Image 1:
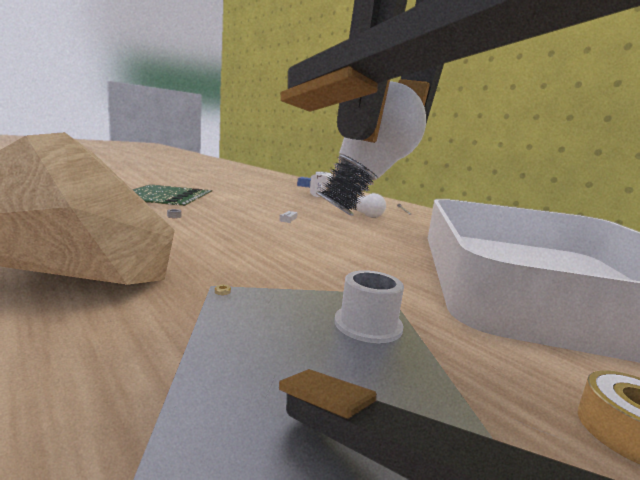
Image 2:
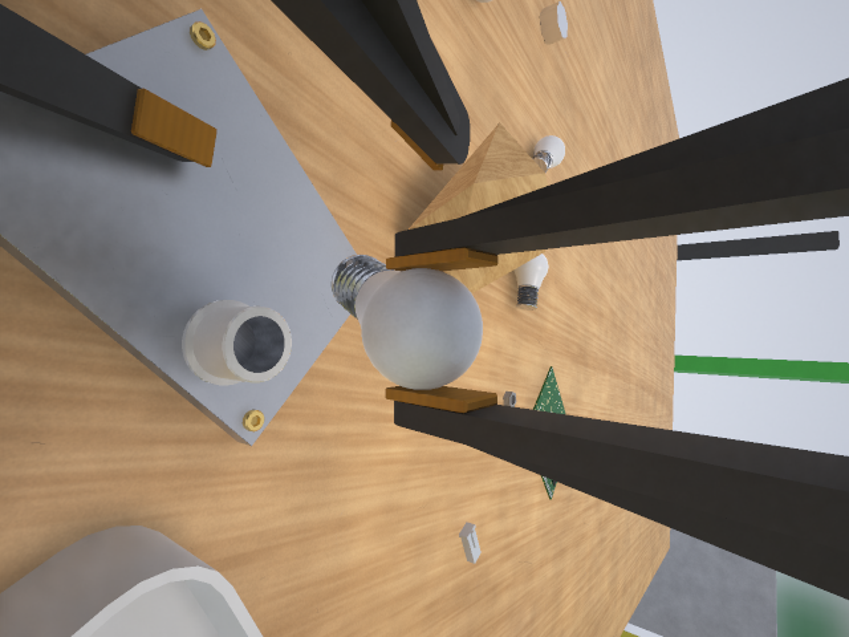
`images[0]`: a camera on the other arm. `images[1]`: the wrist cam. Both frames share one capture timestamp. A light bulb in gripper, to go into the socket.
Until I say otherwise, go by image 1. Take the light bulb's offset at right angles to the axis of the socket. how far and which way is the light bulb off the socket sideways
15.9 mm left
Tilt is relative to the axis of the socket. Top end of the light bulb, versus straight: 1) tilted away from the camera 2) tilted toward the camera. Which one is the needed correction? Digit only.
2
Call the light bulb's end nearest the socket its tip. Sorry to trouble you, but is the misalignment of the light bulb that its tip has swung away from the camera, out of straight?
No
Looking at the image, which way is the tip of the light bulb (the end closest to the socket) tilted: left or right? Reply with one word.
left
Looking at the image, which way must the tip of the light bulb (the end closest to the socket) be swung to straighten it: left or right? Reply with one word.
right
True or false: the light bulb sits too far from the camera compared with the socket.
False
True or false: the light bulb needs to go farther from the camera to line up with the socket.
True
